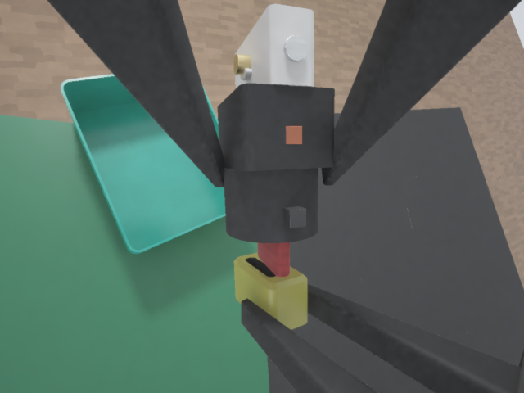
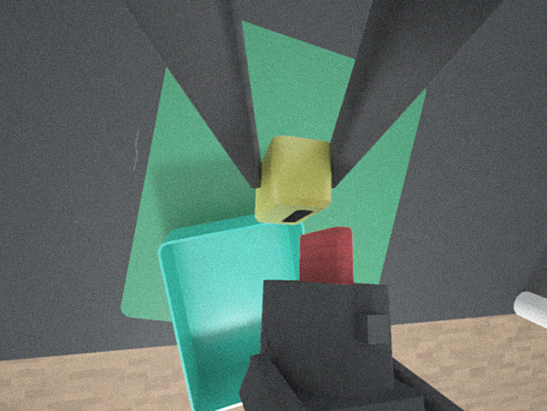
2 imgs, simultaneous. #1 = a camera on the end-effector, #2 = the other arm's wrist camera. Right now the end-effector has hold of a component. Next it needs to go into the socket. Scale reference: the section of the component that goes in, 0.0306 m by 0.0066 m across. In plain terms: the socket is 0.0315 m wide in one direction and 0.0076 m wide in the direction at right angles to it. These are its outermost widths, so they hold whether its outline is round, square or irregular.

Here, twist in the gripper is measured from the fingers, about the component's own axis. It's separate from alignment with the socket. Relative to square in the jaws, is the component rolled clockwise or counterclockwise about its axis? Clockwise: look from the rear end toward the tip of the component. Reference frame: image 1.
counterclockwise

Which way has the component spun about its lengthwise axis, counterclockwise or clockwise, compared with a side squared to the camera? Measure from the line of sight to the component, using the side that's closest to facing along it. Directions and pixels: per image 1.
counterclockwise

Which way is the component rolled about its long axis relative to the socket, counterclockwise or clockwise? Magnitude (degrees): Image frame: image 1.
clockwise, 10°

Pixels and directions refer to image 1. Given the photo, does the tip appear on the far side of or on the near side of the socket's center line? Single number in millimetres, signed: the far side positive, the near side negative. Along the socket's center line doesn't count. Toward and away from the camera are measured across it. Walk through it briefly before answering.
Image 1: tip at [272, 265], socket at [260, 266]
Image 2: tip at [323, 231], socket at [295, 217]
Let g be the gap along the axis, d the offset away from image 1's camera, and s the offset to the right in image 1
s ≈ 6.2 mm
In image 1 it looks 0.4 mm out along the axis: 0.92 g + 0.39 d - 0.01 s = 0.4
In image 2 it looks 10.5 mm across the axis (right is positive): -0.71 d - 0.71 s = 10.5
Solving: g = 9.4 mm, d = -21.0 mm
Answer: -21.0

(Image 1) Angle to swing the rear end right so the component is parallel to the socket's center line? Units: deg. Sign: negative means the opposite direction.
0

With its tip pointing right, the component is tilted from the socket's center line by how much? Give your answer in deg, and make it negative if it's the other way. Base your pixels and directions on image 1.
0
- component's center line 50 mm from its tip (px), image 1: [270, 162]
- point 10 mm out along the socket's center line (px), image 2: [295, 239]
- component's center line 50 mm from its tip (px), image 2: [323, 378]
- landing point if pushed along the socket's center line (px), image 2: [323, 208]
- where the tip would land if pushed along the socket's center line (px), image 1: [273, 282]

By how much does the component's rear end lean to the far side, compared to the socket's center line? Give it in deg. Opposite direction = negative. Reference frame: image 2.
0

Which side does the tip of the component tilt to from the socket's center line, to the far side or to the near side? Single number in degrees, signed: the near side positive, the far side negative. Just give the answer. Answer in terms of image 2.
0
